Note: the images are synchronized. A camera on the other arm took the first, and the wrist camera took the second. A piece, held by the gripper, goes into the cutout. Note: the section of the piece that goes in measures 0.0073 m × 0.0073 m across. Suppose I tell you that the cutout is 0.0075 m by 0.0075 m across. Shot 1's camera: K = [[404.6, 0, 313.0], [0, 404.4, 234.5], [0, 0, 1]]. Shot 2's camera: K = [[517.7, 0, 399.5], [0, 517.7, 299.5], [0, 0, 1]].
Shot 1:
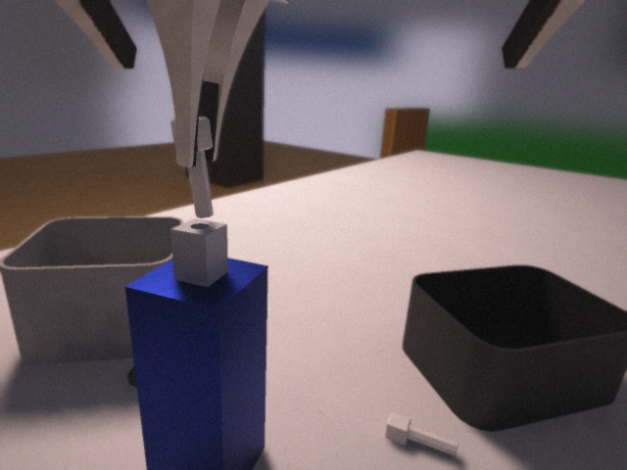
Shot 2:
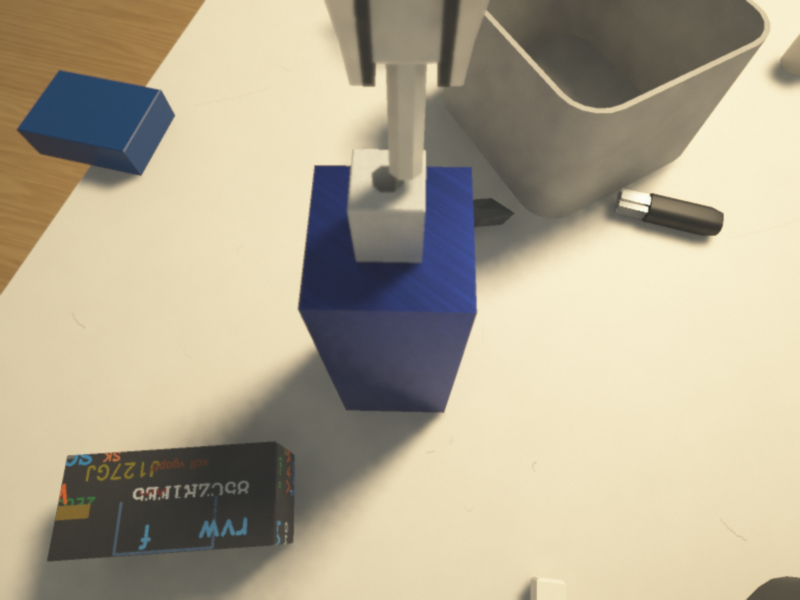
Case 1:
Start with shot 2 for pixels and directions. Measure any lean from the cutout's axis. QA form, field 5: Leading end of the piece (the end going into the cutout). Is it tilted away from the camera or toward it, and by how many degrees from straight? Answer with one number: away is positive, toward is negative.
-7°
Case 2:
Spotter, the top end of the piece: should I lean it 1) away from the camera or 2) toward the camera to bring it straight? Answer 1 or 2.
2
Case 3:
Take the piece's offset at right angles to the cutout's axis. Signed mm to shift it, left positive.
4.2 mm
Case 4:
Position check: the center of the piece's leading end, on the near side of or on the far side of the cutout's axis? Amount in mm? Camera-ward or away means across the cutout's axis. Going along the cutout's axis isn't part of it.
0.2 mm to the near side
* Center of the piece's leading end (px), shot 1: (204, 216)
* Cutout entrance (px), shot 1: (199, 226)
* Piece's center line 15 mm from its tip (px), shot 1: (199, 182)
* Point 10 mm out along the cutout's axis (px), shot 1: (198, 204)
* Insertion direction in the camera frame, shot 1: [-0.06, 0.94, 0.35]
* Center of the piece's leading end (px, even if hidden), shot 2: (405, 169)
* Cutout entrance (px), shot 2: (387, 178)
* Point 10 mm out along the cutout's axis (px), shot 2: (386, 149)
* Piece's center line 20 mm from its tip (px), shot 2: (406, 90)
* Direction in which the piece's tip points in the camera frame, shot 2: [0.01, 0.52, 0.85]
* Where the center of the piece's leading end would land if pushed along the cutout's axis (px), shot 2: (405, 179)
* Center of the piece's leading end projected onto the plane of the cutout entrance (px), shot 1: (205, 223)
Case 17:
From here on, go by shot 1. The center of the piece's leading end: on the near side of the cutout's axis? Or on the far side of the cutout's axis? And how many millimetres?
3.4 mm to the far side
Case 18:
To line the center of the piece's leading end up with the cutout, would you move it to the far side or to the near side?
Near side
